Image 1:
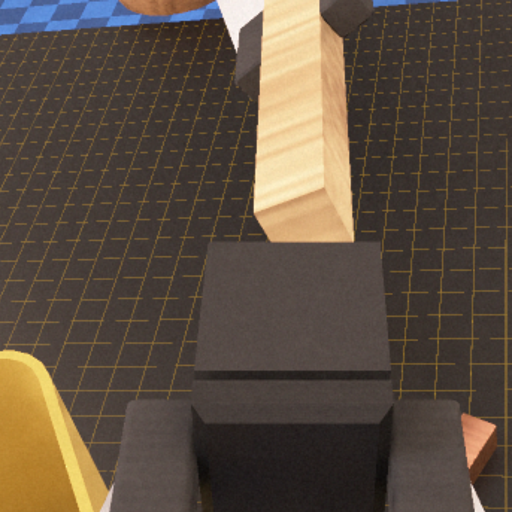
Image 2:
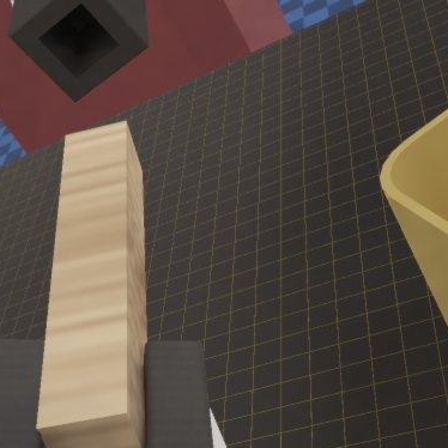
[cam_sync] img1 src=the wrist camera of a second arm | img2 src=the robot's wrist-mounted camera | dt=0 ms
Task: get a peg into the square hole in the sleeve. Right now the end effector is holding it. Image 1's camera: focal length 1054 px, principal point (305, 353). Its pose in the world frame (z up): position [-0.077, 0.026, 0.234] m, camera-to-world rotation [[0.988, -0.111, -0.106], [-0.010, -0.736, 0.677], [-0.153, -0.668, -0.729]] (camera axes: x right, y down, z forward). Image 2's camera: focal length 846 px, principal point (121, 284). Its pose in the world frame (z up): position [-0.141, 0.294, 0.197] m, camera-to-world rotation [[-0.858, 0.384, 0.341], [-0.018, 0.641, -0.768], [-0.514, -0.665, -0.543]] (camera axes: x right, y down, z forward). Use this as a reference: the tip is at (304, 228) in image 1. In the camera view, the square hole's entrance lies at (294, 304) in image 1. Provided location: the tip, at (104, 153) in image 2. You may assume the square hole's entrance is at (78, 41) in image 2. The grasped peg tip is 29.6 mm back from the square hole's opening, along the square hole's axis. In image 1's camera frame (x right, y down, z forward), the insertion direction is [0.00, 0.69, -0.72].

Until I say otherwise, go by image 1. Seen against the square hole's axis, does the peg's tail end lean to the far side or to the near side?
Near side

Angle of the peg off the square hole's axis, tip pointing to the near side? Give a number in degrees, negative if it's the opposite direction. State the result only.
-2

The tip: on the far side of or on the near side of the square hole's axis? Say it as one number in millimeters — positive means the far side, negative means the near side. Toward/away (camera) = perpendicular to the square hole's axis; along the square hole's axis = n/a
+9.8

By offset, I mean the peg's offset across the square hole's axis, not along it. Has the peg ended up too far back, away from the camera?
Yes

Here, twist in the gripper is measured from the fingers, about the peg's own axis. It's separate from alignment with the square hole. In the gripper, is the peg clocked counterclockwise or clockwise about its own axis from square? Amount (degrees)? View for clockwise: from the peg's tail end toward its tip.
17 degrees counterclockwise

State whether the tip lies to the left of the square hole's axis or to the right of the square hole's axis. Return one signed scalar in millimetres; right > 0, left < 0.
+1.3

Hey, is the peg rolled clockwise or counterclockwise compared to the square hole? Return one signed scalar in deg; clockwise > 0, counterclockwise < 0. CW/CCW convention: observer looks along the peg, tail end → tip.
+24
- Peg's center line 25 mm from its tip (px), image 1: (304, 137)
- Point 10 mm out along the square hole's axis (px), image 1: (295, 256)
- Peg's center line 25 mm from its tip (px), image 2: (102, 233)
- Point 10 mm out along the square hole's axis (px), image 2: (77, 65)
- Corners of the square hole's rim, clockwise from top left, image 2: (38, 38), (81, 2), (119, 44), (76, 78)
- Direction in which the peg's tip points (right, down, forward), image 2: [0.00, -0.66, 0.75]
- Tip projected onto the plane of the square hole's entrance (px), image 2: (104, 76)
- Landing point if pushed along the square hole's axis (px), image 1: (304, 358)

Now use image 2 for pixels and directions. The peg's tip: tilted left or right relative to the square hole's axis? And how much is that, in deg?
1 degree right

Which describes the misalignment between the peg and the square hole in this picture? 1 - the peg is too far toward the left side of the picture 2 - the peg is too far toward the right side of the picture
2

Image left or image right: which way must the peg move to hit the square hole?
Image left
